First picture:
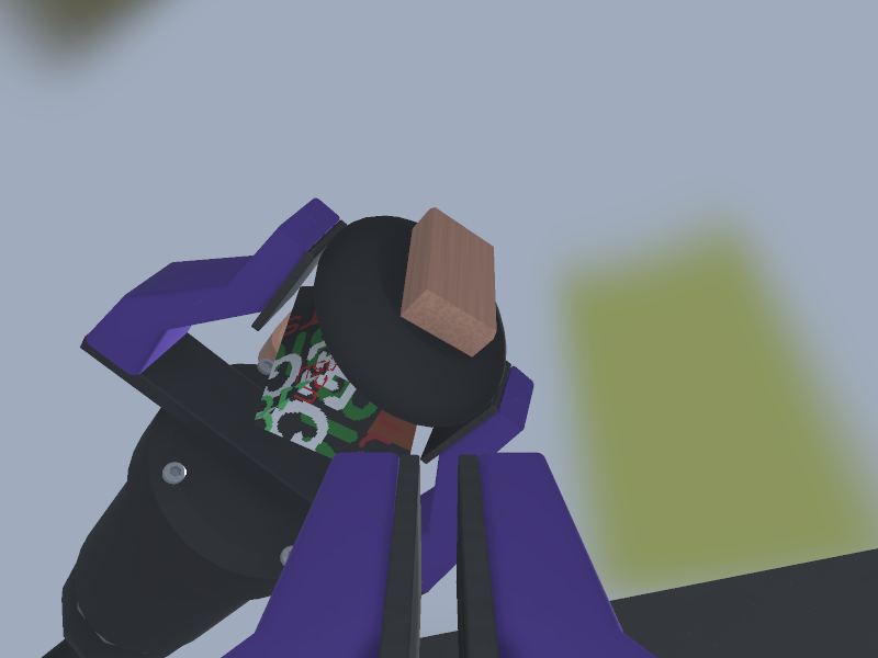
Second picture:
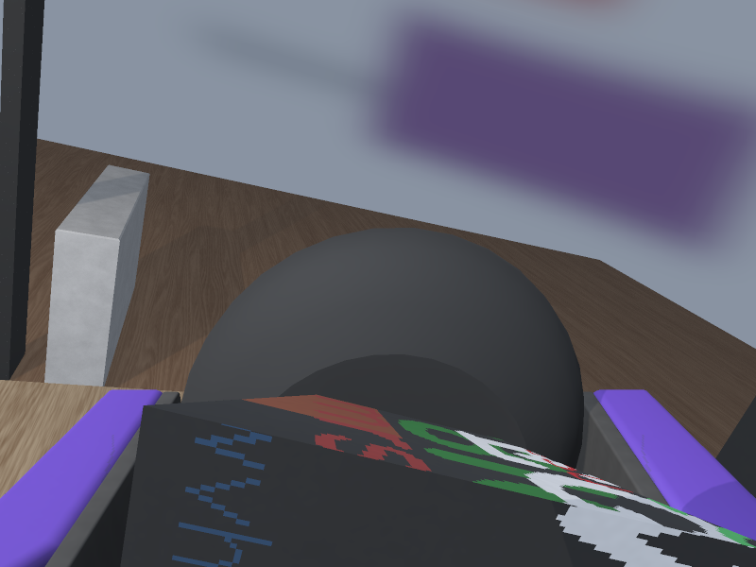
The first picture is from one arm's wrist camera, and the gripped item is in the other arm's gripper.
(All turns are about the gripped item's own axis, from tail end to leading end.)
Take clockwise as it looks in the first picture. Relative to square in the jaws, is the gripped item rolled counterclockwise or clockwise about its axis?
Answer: Counterclockwise
